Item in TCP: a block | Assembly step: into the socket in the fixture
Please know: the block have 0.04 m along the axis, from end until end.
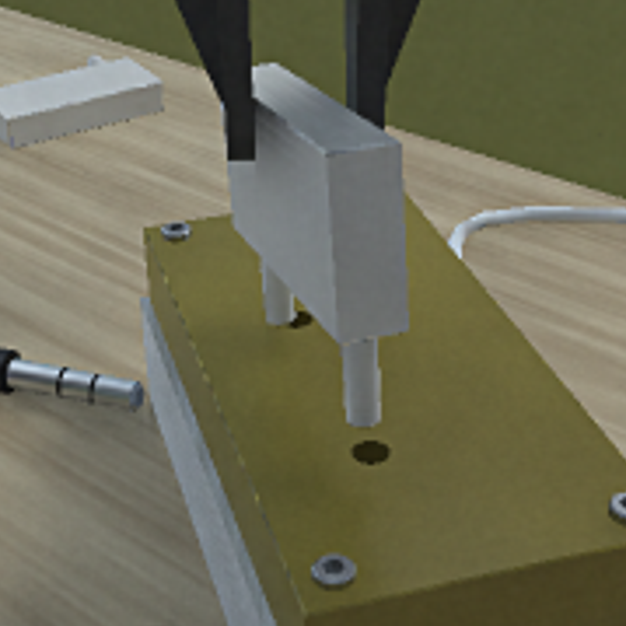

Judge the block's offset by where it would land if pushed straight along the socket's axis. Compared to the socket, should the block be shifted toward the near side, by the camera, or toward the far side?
Toward the far side, 4.7 mm.

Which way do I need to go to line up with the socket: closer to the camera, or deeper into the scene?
Deeper into the scene.

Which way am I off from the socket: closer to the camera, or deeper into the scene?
Closer to the camera.

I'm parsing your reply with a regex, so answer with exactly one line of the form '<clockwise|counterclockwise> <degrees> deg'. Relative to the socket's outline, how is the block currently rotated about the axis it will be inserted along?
counterclockwise 2 deg

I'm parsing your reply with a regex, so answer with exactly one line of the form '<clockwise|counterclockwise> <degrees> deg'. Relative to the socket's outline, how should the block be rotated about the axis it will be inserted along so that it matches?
clockwise 2 deg

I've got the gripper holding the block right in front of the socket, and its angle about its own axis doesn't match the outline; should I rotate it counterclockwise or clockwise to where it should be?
Rotate it 2° clockwise.

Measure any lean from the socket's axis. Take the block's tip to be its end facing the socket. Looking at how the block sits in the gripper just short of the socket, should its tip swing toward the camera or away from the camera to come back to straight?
Its tip should swing 8° away from the camera.

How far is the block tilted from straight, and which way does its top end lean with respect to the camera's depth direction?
8 degrees, top end away from the camera

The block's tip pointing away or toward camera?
toward

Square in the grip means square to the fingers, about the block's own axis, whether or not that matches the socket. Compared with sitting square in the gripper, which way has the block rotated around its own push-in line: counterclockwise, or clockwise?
It has rotated counterclockwise, by 15 degrees.

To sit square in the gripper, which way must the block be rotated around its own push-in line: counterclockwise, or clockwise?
It must be rotated clockwise, by 15 degrees.

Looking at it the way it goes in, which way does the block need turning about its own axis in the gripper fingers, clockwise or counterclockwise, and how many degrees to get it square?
15° clockwise

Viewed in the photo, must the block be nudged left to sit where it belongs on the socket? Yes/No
No

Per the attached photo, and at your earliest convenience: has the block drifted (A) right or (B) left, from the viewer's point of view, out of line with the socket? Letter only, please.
B

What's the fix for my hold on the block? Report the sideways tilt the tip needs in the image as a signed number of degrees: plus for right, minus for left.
-3°
